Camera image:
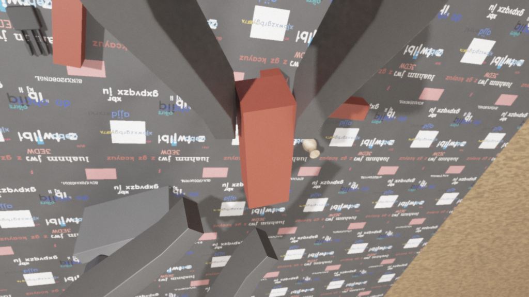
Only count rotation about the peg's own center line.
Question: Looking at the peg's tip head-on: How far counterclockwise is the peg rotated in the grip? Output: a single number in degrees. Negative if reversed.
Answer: -13
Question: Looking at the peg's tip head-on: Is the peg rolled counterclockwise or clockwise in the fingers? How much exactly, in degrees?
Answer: clockwise, 13 deg
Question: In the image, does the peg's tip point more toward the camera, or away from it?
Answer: away
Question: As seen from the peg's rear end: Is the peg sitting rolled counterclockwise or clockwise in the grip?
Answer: counterclockwise
